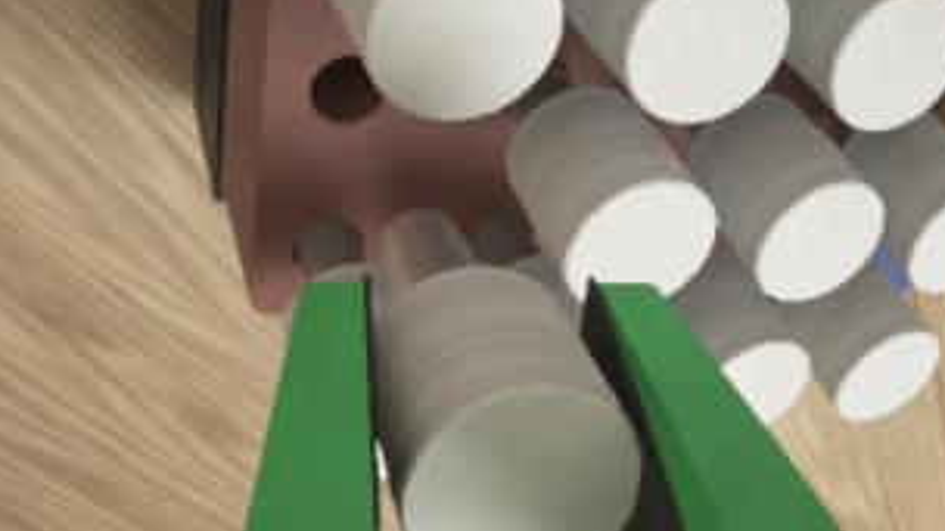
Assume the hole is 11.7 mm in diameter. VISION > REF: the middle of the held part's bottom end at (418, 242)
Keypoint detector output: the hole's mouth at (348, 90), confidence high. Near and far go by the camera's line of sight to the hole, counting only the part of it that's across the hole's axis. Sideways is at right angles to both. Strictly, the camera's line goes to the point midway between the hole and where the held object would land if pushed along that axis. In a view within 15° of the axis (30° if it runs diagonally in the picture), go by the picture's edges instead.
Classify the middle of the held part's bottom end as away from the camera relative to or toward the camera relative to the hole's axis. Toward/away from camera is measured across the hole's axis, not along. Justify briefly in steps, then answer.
Tip at (418, 242), hole at (348, 90)
Gap along the axis ≈ 32.9 mm
Pushed straight in, it lands at (360, 111)
Its miss has a component of 23.6 px away from the camera
Scale that way ≈ 5.49 px/mm
Offset = 23.6 / 5.49 = 4.3 mm
=> Away

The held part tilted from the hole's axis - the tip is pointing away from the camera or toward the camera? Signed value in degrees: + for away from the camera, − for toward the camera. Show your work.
If it were straight, the held part would be seen about 42° from end-on
It's seen about 25° from end-on
Its tail end leans 42 - 25 = 17° toward the camera, so its tip points away from the camera
=> 17
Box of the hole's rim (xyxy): [310, 56, 386, 123]
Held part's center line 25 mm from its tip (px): (457, 333)
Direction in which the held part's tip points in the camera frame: [-0.10, -0.51, 0.86]
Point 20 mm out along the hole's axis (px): (381, 163)
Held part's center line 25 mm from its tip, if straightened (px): (477, 378)
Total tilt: 17 deg
